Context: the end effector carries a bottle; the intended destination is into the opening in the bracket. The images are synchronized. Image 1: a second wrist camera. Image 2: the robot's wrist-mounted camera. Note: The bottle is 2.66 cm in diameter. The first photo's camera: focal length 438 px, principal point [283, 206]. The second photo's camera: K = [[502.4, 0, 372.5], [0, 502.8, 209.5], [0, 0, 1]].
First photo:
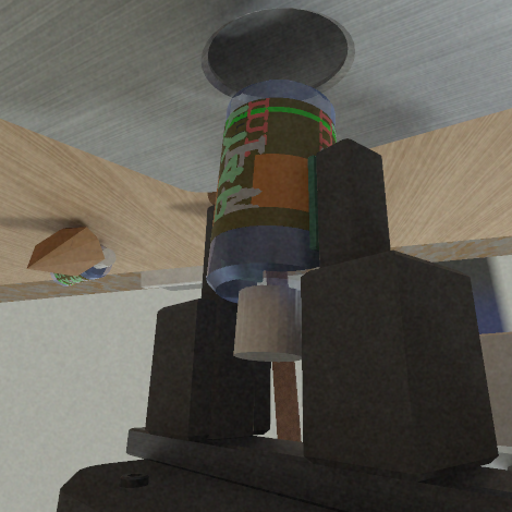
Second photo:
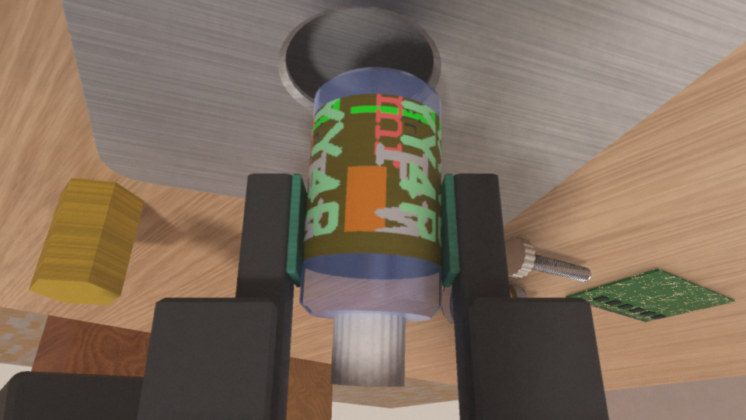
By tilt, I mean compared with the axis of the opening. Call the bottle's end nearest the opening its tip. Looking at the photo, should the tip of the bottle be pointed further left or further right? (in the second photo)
It should be pointed further left.
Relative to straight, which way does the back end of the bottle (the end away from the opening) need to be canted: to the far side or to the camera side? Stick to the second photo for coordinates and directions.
Camera side
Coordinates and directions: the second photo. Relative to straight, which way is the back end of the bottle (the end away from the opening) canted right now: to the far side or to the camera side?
Far side
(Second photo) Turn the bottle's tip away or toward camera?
away
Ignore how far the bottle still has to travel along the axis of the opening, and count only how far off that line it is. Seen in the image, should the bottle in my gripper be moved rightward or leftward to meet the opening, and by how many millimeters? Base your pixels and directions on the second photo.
Leftward, 4.0 mm
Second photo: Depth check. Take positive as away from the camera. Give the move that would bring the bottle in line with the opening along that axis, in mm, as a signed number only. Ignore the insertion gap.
+3.5
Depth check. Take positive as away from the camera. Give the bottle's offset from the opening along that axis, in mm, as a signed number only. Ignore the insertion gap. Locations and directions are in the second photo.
-3.5
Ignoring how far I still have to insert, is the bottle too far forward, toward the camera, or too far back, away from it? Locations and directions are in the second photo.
It's too far forward.
